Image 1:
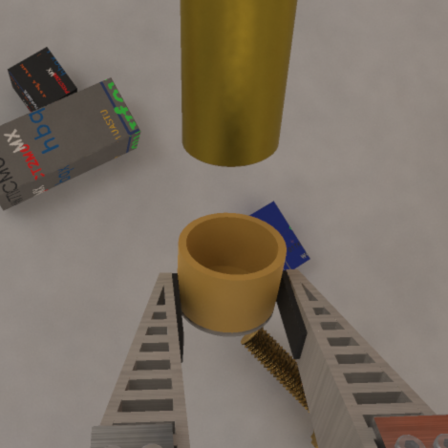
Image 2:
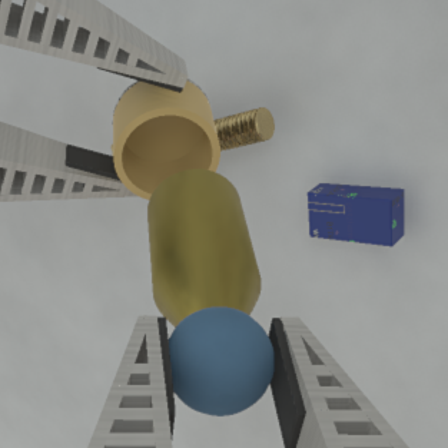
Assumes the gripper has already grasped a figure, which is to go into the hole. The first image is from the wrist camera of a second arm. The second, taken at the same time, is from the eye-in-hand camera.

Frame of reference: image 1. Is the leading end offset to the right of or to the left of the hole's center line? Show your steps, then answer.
Leading end at (229, 141), hole at (231, 243)
Gap along the axis ≈ 31.4 mm
Pushed straight in, it lands at (220, 235)
Its miss has a component of 12.6 px to the left
Scale that way ≈ 3.31 px/mm
Offset = 12.6 / 3.31 = 3.8 mm
Answer: Left

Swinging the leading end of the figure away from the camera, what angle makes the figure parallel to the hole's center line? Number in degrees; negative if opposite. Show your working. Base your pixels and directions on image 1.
If it were straight, the figure would be seen about 63° from end-on
It's seen about 60° from end-on
Its back end leans 63 - 60 = 3° nearer to the camera, so its leading end points further from the camera
Answer: -3

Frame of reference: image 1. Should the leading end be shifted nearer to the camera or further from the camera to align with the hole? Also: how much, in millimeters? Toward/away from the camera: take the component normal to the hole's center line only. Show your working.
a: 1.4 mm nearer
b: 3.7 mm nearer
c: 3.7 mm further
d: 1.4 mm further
Image 1: leading end at (229, 141), hole at (231, 243)
Image 2: leading end at (193, 210), hole at (167, 157)
Let g be the gap along the axis, d the offset away from image 1's camera, and s the offset to the right in image 1
s ≈ -3.8 mm
In image 1 it looks 26.9 mm out along the axis: 0.78 g + 0.62 d + 0.01 s = 26.9
In image 2 it looks 5.3 mm across the axis (right is positive): 0.78 d - 0.63 s = 5.3
Solving: g = 31.6 mm, d = 3.7 mm
Answer: b

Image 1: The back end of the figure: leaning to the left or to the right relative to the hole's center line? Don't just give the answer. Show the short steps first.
Leading end at (229, 141)
30 mm back along its center line: (236, 22)
If it were straight, that would be at (242, 21)
The difference has a component of 5.4 px to the left
At about 4.44 px/mm, that's 5.4 / 4.44 = 1.2 mm
Its back end leans asin(1.2 / 30) = 2° that way, so its leading end points to the right
Answer: Left
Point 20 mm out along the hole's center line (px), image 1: (239, 187)
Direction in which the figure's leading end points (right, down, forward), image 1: [0.05, 0.72, 0.69]
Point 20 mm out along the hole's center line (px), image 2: (171, 192)
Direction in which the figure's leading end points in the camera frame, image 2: [0.00, -0.62, 0.79]
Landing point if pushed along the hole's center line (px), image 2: (184, 152)
